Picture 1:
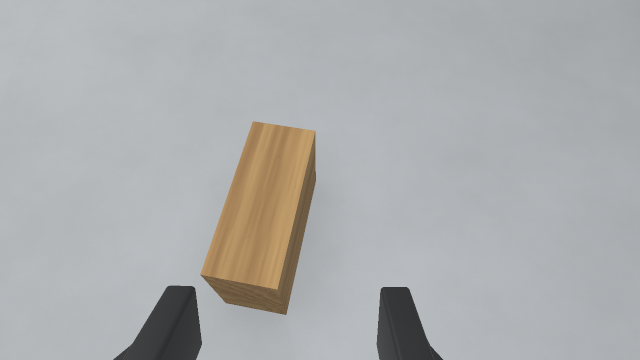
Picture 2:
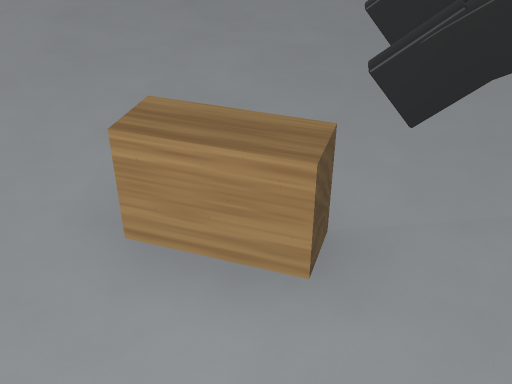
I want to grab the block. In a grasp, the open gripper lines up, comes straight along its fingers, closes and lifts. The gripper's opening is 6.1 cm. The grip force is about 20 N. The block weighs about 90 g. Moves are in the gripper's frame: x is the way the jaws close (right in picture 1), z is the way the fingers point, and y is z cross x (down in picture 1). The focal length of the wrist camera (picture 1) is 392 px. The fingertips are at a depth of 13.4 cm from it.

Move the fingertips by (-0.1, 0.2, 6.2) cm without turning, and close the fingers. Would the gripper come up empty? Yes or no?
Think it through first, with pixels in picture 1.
Open fingertips: (233, 234) and (358, 235)
Their height above the table: 3.8 cm
Way in: a finger hits the block at (218, 277).
Answer: Yes
